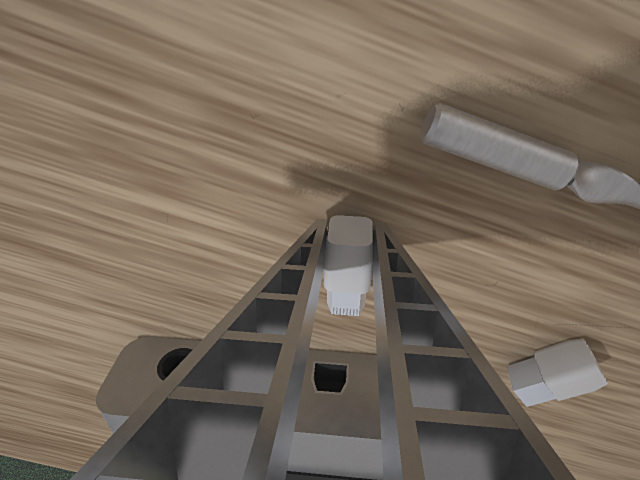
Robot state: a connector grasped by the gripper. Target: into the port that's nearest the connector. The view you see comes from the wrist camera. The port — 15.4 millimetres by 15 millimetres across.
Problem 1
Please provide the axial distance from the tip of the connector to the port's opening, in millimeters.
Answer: 49 mm
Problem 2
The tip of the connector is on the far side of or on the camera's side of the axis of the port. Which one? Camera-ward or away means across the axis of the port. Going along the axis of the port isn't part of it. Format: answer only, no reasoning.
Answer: Far side
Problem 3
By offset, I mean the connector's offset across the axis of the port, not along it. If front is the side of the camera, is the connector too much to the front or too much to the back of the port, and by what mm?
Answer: Too much to the back, 2 mm.
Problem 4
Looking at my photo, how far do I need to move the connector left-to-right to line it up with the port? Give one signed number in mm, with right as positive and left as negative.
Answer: -5 mm
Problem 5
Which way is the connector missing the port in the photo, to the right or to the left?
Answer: It's missing it to the right.
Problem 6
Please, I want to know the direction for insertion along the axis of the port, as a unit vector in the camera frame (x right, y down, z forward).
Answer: [-0.01, 0.79, 0.62]
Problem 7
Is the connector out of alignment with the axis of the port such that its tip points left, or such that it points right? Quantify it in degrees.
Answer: Right, 0.1°
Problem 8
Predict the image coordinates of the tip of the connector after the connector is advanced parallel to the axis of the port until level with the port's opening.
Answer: (341, 374)
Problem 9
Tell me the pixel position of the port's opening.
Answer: (329, 377)
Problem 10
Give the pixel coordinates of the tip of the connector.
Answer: (345, 301)
